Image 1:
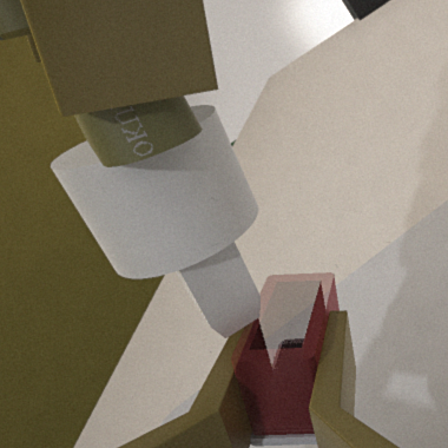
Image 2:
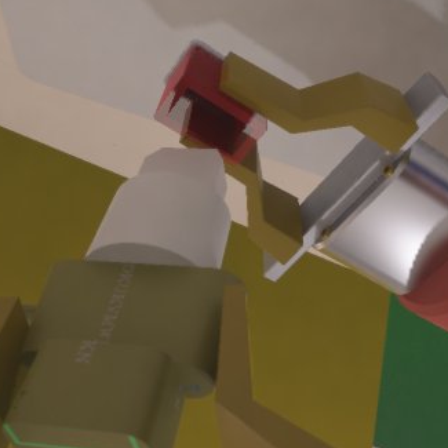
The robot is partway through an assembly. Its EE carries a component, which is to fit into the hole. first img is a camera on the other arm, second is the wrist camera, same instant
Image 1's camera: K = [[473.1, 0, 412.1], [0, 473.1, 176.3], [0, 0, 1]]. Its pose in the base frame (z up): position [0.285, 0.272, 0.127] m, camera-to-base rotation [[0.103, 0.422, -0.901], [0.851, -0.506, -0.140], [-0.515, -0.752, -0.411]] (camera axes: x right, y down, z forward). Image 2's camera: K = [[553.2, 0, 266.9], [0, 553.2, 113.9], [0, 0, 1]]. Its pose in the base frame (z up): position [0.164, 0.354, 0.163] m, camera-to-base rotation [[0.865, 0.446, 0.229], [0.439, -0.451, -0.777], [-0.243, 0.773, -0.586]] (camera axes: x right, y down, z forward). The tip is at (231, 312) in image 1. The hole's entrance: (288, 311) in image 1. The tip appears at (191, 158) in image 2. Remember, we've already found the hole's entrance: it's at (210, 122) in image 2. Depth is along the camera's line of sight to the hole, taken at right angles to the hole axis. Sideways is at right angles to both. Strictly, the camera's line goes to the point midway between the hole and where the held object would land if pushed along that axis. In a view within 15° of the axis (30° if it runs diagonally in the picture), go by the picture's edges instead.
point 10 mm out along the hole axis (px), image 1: (281, 279)
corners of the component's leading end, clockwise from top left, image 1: (204, 307), (235, 289), (259, 316), (225, 338)
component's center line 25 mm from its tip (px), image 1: (186, 227)
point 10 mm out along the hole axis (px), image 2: (207, 139)
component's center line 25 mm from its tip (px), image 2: (171, 216)
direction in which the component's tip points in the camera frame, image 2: [0.12, -0.59, 0.80]
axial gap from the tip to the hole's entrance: 0.0022 m
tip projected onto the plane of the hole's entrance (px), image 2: (192, 154)
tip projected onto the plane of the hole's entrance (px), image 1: (232, 318)
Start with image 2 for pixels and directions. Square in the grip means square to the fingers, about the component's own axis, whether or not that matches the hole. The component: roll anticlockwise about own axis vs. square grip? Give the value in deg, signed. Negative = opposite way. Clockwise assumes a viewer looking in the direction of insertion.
+1
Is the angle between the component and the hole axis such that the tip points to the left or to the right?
right
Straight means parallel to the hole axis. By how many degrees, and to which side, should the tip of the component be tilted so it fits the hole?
4° to the left
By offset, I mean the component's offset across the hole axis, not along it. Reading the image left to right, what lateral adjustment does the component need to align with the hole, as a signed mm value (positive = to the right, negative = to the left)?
+3.4 mm
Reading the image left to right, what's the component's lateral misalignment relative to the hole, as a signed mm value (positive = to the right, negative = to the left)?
-3.4 mm
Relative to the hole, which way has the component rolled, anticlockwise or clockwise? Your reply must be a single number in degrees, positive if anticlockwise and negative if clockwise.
+39
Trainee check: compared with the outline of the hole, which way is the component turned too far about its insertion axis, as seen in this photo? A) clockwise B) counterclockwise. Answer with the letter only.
B
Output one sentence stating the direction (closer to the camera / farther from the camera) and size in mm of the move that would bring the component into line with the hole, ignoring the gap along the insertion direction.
Move it 13.0 mm closer to the camera.
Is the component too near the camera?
No
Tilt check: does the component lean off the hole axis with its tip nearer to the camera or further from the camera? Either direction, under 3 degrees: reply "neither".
nearer
